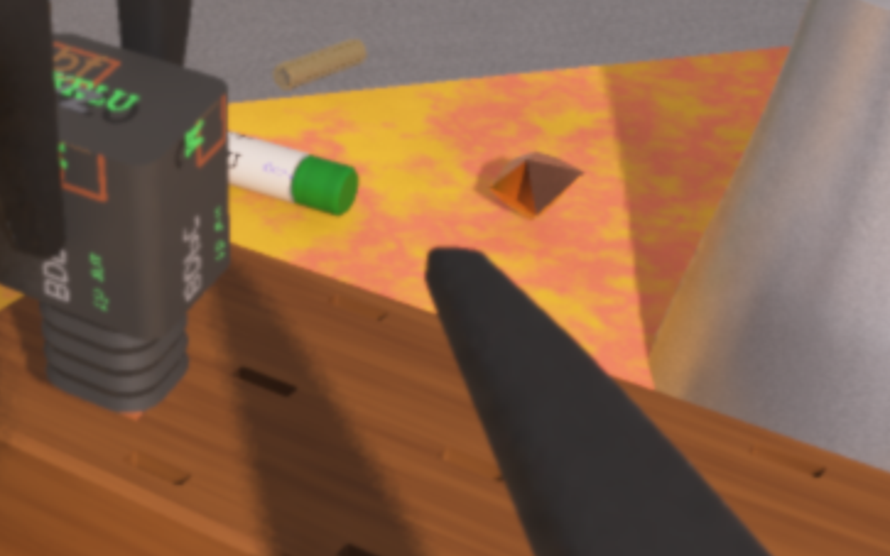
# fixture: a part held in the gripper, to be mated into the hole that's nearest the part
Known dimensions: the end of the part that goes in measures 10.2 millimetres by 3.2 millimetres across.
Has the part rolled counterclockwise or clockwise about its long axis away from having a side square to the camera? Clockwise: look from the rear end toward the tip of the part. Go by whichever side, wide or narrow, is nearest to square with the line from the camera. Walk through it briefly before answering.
Across its tip, its midline runs from (99, 398) to (141, 415)
Square to the camera, that would run from (95, 408) to (145, 405)
So it's rolled about 36° clockwise
So: Clockwise
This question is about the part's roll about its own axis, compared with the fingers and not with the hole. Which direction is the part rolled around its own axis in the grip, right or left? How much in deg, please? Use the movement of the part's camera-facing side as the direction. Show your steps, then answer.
Across its tip, its midline runs from (99, 398) to (141, 415)
Square in the fingers, that would run from (99, 398) to (141, 415)
So it's rolled about 0°
So: 0°
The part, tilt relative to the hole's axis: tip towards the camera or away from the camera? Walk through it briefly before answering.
If it were straight, the part would be seen about 56° from end-on
It's seen about 46° from end-on
Its rear end leans 56 - 46 = 10° towards the camera, so its tip points away from the camera
So: Away
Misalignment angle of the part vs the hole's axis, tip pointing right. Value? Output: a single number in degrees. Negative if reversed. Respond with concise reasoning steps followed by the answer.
Tip at (120, 406)
50 mm back along its center line: (100, 120)
If it were straight, that would be at (128, 85)
The difference has a component of 26.4 px left
At about 7.82 px/mm, that's 26.4 / 7.82 = 3.4 mm
Its rear end leans asin(3.4 / 50) = 4° that way, so its tip points right
So: 4
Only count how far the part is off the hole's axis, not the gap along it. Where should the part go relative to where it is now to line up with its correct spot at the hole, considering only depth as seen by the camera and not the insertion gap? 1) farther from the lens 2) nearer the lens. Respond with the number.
1
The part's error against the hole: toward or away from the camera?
Toward
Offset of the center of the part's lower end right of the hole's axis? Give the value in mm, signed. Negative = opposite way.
-5.5
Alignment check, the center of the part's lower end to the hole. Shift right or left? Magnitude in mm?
Right, 5.5 mm
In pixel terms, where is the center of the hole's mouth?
(156, 467)
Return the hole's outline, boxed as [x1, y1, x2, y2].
[120, 449, 193, 486]
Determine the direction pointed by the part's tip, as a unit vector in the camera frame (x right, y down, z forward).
[0.07, 0.77, 0.63]
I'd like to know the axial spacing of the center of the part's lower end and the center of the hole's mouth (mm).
11.7 mm
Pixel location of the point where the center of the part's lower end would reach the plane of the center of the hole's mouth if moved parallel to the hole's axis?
(118, 473)
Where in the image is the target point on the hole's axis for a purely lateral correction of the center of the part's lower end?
(159, 401)
